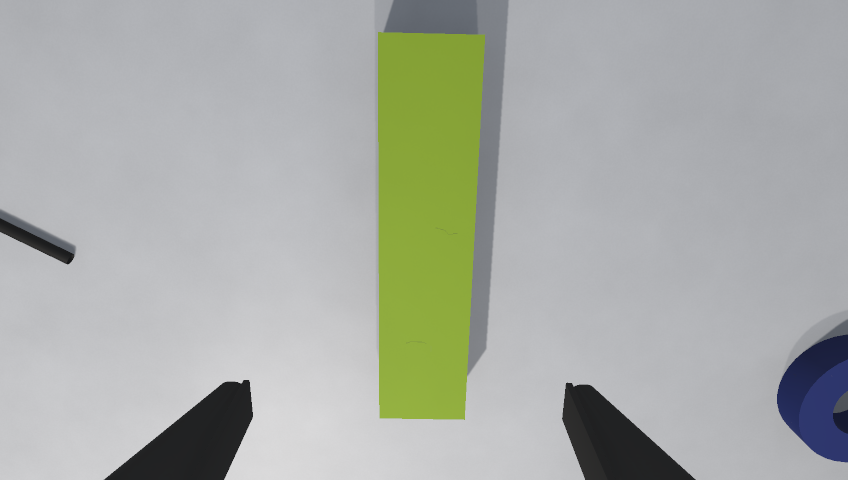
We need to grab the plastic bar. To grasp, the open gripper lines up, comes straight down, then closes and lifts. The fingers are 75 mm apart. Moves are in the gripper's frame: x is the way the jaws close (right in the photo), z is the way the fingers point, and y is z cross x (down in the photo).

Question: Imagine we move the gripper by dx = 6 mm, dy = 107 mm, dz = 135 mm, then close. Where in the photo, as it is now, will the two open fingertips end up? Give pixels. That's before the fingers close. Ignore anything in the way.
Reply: (354, 422) and (496, 423)

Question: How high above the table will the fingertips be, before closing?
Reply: 16 mm

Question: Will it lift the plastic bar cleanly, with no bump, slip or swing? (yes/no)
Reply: no
